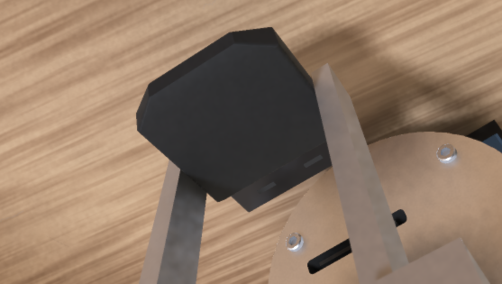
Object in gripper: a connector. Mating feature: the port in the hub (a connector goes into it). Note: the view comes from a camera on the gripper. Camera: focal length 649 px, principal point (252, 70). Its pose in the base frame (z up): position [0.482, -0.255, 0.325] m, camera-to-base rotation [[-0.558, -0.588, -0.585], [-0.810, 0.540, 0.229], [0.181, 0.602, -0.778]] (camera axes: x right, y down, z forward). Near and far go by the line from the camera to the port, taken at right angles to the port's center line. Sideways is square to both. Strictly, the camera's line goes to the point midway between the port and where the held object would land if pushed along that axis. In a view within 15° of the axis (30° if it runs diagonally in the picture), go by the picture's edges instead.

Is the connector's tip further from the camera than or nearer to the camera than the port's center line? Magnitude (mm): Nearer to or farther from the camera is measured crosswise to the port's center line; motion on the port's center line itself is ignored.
4.2 mm further
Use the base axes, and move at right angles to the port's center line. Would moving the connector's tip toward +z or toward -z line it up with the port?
+z
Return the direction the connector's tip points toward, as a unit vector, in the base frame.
[-1.00, 0.05, 0.00]
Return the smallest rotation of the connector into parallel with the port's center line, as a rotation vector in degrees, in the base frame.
[0, 0, 3]
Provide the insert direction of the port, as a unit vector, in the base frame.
[-1.00, 0.00, 0.00]
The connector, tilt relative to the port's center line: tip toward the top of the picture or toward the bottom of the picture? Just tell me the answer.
Down
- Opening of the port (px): (355, 242)
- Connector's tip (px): (297, 179)
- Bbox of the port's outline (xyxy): [306, 207, 408, 276]
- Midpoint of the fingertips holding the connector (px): (258, 126)
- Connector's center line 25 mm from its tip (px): (251, 130)
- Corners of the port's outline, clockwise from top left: (306, 262), (402, 207), (408, 220), (310, 276)
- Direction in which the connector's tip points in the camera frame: [0.52, 0.61, 0.59]
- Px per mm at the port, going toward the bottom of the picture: 3.2
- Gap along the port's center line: 33.1 mm
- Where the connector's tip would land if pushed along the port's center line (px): (351, 230)
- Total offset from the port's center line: 4.5 mm
